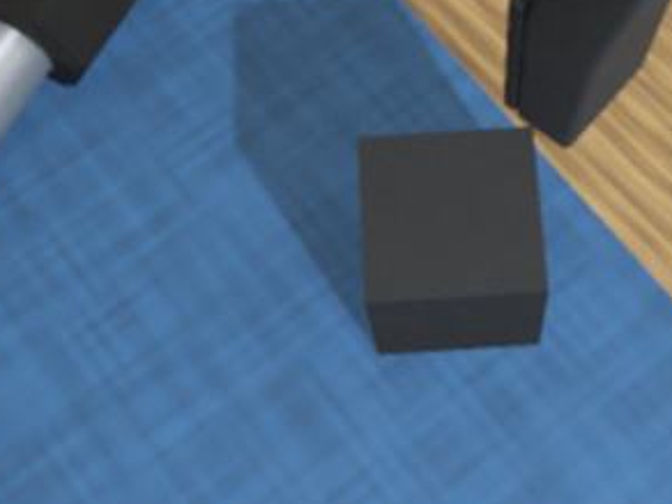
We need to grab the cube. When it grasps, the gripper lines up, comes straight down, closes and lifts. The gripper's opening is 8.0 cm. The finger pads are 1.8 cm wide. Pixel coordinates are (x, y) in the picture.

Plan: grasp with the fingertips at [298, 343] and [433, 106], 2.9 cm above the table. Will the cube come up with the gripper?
No
